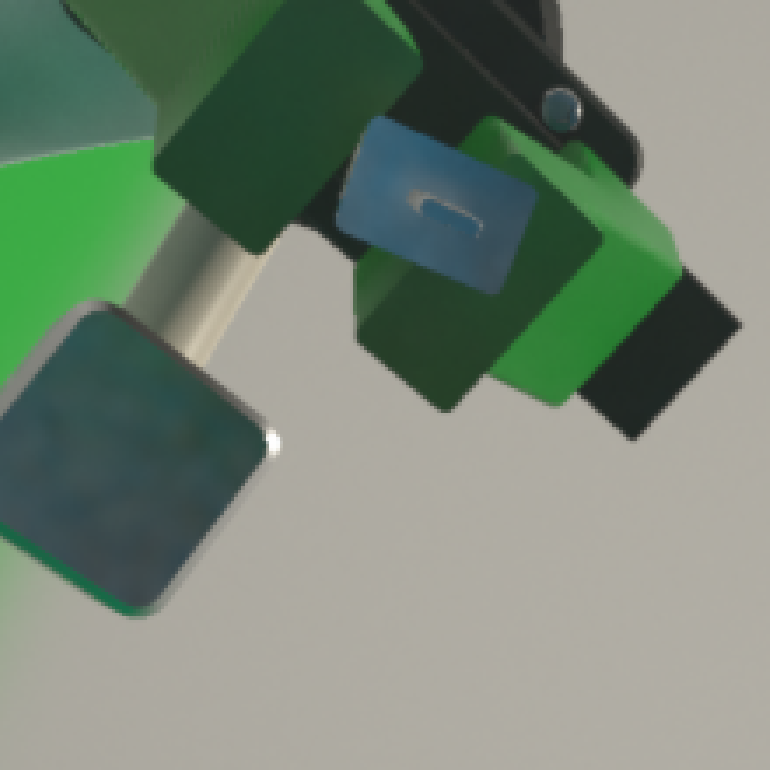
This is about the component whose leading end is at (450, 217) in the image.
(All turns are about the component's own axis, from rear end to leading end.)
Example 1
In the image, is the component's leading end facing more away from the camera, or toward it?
toward
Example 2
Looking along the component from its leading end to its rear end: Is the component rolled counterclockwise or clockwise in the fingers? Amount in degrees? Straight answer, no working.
counterclockwise, 19°
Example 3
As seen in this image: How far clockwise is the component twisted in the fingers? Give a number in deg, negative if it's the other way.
-19
